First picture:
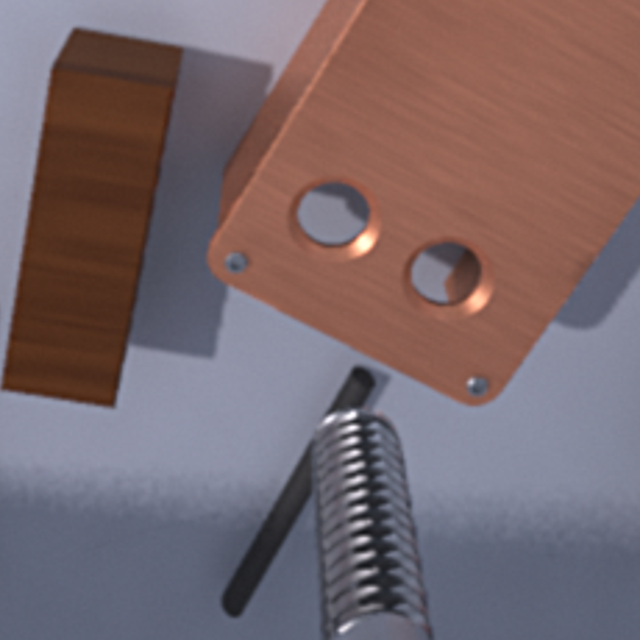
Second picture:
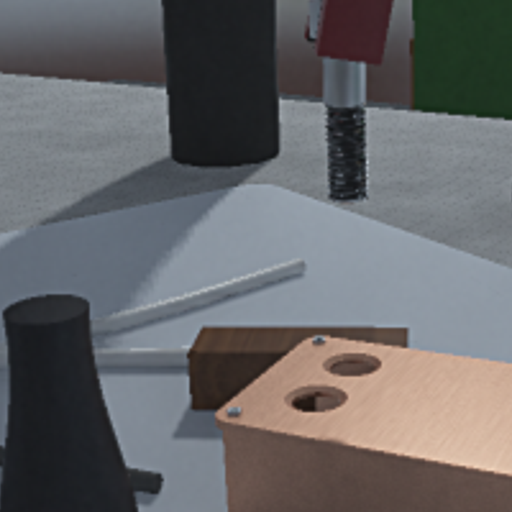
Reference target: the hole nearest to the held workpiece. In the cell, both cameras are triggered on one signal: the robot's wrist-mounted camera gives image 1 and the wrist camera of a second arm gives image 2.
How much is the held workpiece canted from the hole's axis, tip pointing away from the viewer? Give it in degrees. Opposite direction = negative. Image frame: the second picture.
0
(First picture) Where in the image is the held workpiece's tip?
(356, 443)
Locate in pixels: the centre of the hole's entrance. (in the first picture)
(334, 219)
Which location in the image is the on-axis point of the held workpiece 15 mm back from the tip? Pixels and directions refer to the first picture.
(367, 550)
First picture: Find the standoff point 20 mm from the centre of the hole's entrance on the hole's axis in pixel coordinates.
(342, 291)
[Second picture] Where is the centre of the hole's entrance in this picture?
(352, 364)
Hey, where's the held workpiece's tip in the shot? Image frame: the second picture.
(348, 198)
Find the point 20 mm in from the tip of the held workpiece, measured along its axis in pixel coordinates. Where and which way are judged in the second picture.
(346, 128)
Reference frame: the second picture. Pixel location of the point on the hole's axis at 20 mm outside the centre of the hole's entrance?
(350, 300)
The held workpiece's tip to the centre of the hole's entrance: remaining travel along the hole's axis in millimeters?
50.6 mm
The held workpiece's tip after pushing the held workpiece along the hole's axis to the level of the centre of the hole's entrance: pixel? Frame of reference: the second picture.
(353, 363)
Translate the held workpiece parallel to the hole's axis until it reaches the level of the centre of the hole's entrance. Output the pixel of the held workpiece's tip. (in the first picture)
(332, 218)
